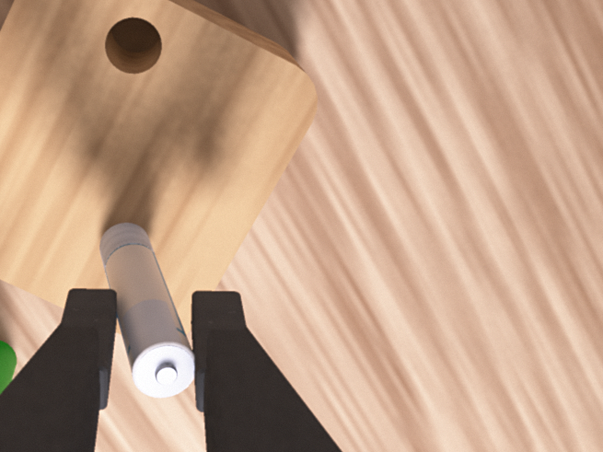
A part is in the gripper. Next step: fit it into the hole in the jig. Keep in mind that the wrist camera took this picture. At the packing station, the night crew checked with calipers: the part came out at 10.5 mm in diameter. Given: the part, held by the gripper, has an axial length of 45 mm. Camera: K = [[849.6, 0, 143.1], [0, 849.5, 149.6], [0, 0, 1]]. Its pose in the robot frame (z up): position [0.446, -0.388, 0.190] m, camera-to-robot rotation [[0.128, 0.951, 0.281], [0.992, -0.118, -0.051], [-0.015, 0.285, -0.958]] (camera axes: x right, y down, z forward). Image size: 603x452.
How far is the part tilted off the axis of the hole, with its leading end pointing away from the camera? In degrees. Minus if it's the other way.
-3
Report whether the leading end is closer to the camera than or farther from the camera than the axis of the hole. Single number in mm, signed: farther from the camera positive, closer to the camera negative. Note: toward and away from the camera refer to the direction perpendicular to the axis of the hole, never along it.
41.2
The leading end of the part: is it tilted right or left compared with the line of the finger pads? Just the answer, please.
left
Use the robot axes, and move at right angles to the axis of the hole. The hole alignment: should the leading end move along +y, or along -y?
+y
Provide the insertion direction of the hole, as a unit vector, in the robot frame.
[0.00, 0.00, -1.00]
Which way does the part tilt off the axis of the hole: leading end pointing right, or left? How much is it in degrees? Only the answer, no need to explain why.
left, 11°
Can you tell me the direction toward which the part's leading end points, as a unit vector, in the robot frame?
[-0.10, -0.17, -0.98]
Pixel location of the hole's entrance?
(133, 45)
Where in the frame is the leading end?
(124, 245)
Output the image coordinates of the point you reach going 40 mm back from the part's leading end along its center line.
(160, 356)
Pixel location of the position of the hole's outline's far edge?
(130, 73)
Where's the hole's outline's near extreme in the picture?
(136, 17)
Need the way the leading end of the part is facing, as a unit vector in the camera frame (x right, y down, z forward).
[-0.17, -0.35, 0.92]
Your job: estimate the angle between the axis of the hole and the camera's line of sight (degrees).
10°
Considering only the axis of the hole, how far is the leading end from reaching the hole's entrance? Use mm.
Hard to tell from nearly end-on: probably 0 to 11 mm. A look from the side would settle it.
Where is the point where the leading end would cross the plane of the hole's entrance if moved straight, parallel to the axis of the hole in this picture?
(124, 242)
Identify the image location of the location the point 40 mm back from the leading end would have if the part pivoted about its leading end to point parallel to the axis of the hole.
(115, 342)
